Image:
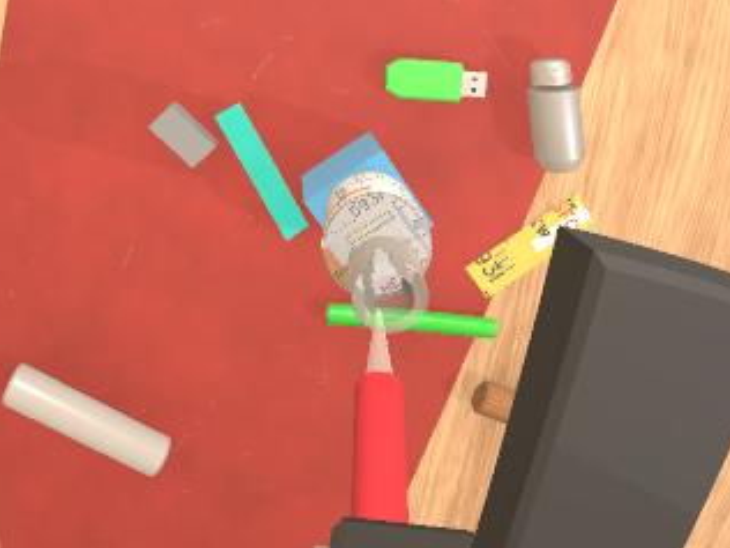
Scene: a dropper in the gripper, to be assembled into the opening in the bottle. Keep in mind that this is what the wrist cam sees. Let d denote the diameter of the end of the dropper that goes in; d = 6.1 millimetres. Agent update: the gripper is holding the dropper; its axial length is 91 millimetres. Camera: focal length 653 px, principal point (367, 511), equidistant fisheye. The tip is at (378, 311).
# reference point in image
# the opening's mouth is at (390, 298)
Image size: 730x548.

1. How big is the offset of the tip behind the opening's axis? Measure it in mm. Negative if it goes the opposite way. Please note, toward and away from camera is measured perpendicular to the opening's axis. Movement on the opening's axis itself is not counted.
-1
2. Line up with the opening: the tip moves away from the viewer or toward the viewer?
Away
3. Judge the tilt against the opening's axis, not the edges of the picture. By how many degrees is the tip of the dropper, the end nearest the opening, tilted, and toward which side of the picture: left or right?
6° to the right
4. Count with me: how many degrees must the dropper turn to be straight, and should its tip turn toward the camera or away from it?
13 degrees, away from the camera.
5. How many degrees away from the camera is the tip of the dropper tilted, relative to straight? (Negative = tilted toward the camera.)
-13°
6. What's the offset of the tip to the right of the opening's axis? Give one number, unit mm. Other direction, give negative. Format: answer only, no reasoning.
-3
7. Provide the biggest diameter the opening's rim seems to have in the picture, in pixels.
50 px
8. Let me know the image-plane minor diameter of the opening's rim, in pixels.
47 px
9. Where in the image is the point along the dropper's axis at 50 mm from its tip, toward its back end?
(379, 468)
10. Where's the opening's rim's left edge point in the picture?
(365, 303)
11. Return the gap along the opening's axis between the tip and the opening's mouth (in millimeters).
11 mm
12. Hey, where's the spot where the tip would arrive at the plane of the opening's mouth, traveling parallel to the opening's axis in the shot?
(376, 296)
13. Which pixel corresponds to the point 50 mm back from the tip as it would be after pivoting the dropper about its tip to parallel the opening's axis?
(396, 412)
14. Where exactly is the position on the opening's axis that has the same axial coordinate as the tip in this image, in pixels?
(393, 313)
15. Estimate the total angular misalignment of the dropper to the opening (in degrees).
14 degrees
